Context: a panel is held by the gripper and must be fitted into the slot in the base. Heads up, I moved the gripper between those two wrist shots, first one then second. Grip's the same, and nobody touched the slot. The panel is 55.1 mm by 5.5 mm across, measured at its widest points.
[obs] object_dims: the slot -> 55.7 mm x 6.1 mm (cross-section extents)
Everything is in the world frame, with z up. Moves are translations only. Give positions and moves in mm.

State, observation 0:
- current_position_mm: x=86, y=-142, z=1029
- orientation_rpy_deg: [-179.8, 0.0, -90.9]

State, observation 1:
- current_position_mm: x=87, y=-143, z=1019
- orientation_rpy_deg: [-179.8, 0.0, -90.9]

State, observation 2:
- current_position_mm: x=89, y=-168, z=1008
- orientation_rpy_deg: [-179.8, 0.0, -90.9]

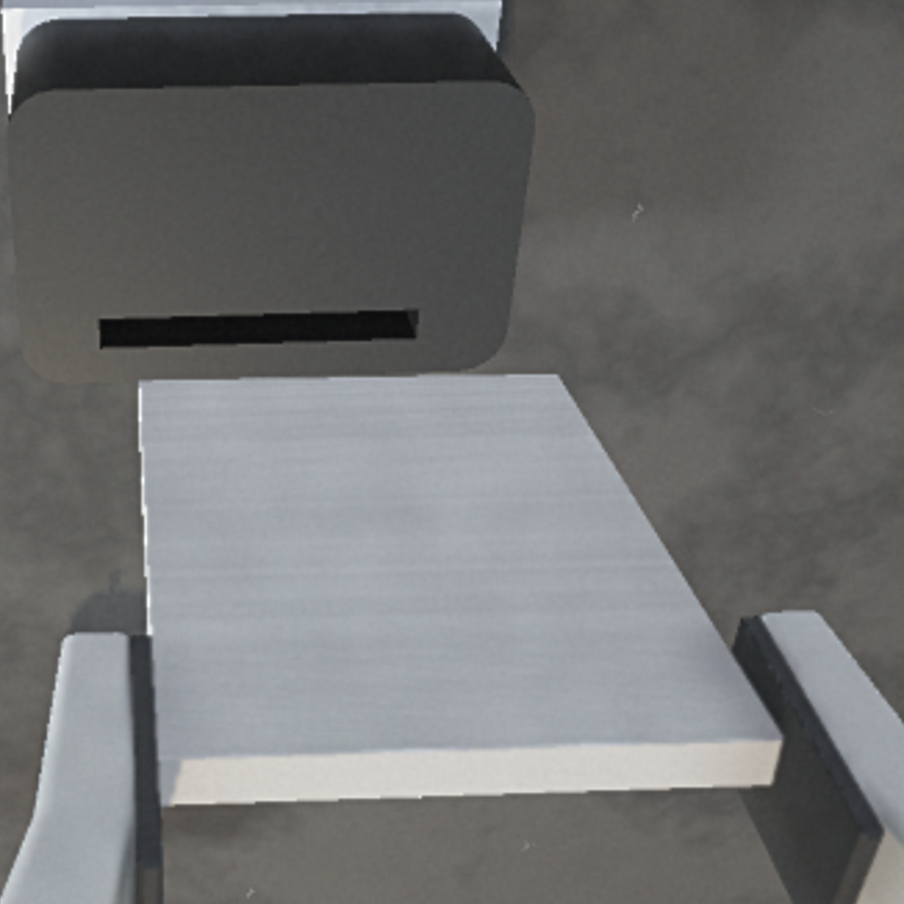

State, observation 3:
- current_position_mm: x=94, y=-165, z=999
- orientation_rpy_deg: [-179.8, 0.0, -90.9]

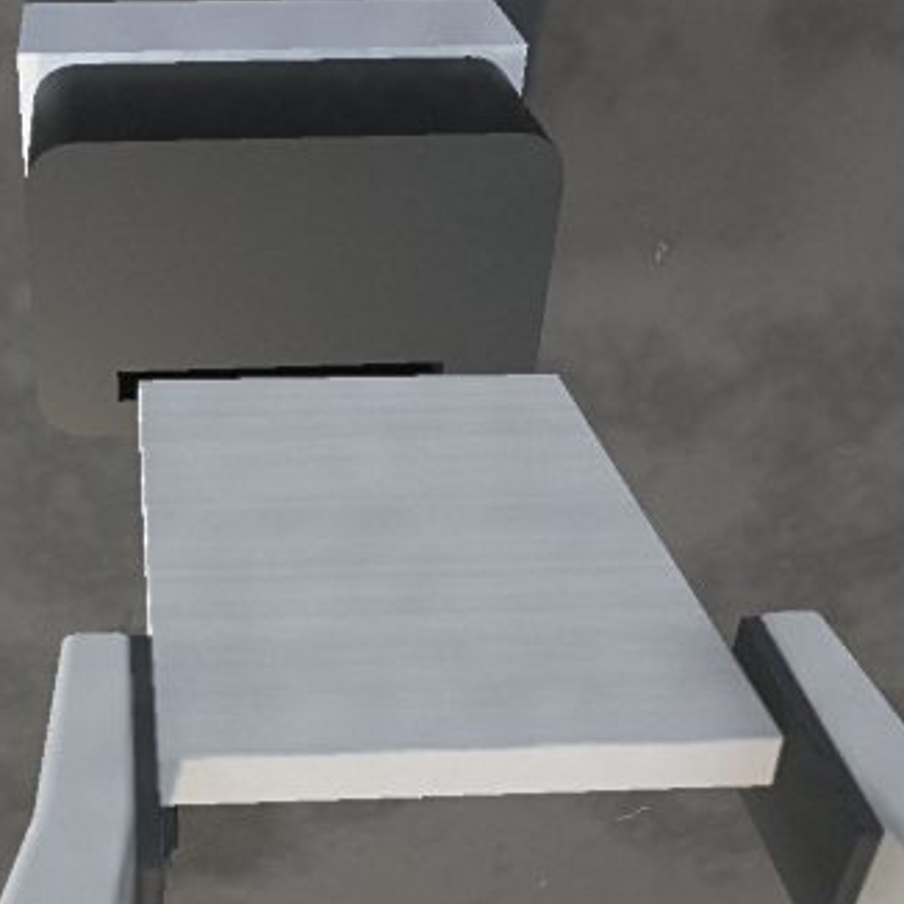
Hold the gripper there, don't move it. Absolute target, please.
x=94, y=-165, z=999

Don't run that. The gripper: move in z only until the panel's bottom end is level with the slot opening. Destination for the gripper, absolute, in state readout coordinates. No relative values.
x=94, y=-165, z=952
